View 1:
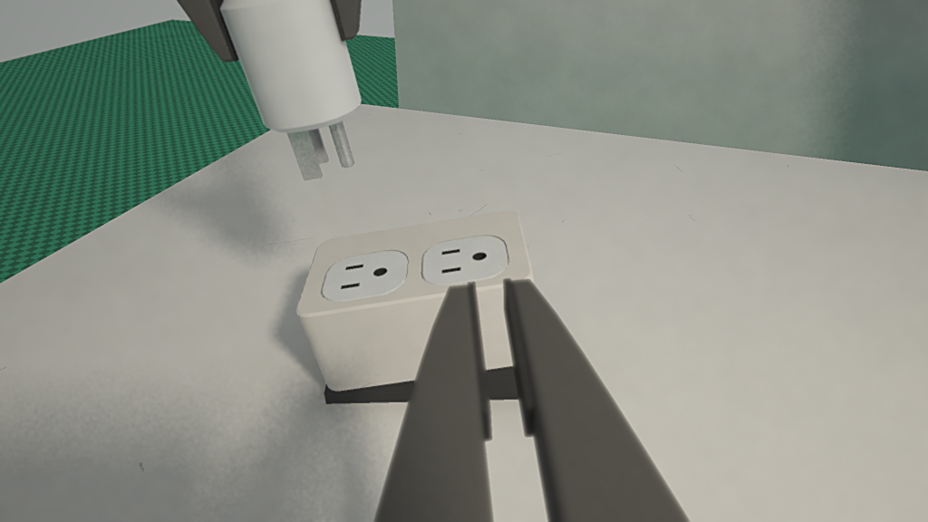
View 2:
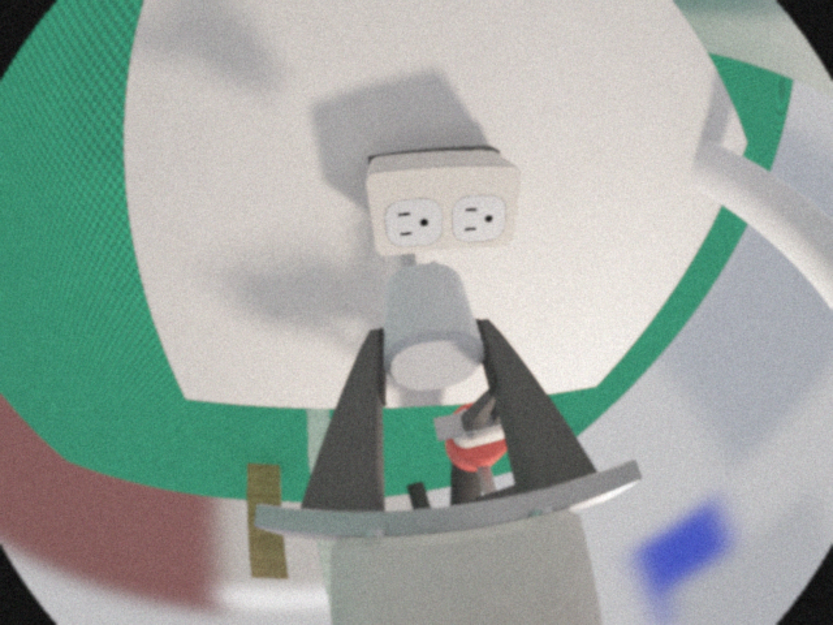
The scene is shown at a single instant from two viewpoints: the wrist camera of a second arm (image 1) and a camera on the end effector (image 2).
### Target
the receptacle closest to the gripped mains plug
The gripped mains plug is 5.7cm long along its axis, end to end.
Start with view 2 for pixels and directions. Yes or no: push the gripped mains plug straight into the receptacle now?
Yes. It's lined up and straight, so push it straight in.
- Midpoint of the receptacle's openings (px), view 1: x=365, y=274
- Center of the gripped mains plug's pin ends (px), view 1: x=331, y=168
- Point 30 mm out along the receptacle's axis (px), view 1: x=343, y=206
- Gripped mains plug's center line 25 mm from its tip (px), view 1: x=308, y=96
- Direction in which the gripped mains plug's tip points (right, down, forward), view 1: [0.17, 0.82, 0.55]
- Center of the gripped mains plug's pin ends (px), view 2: x=420, y=265
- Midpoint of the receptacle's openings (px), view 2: x=413, y=223
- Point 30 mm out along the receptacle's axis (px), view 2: x=417, y=249
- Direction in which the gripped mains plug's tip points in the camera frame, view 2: [-0.07, -0.67, 0.74]
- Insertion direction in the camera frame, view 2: [-0.07, -0.67, 0.74]
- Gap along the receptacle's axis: 44.9 mm
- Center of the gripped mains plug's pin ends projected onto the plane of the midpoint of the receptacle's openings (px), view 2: x=414, y=223
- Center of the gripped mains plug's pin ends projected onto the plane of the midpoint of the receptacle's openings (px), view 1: x=365, y=274
